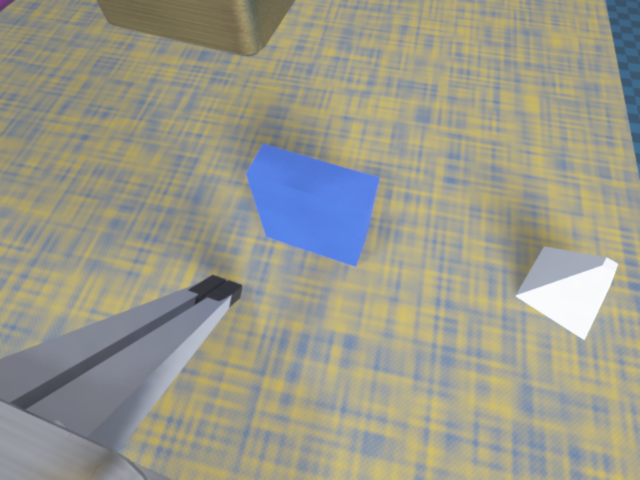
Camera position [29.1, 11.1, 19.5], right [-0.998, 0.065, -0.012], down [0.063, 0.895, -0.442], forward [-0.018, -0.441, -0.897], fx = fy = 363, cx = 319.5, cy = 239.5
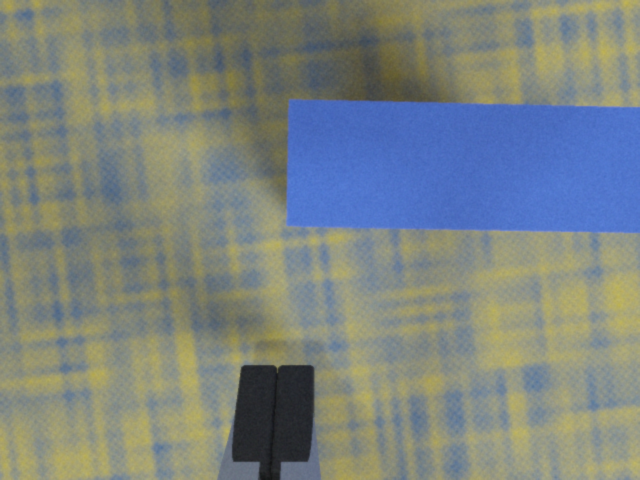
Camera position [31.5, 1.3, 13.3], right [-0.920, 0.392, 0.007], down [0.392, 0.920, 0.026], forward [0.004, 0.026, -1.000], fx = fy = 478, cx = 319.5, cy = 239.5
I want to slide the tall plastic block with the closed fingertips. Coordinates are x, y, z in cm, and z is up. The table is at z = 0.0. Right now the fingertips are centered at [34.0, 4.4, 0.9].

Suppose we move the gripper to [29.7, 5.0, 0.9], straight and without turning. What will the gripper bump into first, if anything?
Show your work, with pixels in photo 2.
Path of the gripper's tip: [278, 373] to [437, 331]
Height above the table: 0.9 cm to 0.9 cm
Nothing is in the way.
Answer: Nothing
